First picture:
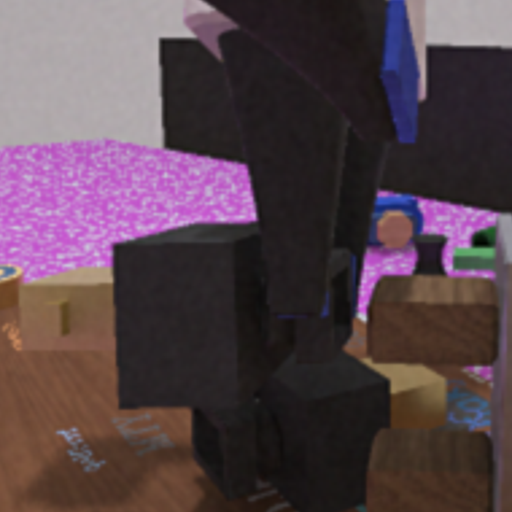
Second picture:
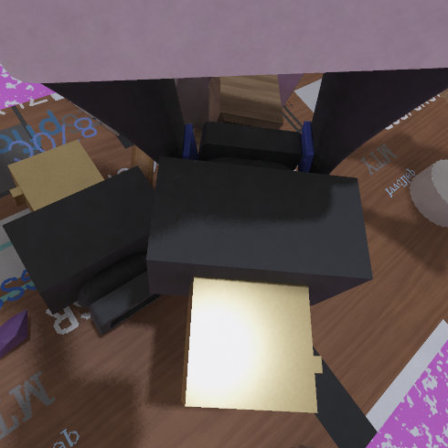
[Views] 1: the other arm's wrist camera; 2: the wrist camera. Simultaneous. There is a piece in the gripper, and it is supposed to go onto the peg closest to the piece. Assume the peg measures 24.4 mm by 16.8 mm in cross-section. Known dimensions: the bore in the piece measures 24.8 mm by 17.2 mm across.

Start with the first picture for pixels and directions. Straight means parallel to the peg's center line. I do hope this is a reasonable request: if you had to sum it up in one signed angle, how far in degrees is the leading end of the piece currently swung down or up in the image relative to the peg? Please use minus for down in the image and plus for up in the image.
+2°

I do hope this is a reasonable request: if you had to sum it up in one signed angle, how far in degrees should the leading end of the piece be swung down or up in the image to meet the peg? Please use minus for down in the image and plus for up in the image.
-2°

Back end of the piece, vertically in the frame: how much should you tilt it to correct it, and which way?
2°, up

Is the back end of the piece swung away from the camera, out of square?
Yes

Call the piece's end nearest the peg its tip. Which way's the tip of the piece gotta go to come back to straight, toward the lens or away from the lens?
Away

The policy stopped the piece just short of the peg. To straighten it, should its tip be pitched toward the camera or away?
Its tip should be pitched away from the camera.

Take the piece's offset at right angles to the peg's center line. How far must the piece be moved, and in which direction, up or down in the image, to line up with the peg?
3.7 mm down

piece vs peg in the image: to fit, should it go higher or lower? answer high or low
low

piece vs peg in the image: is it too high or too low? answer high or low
high
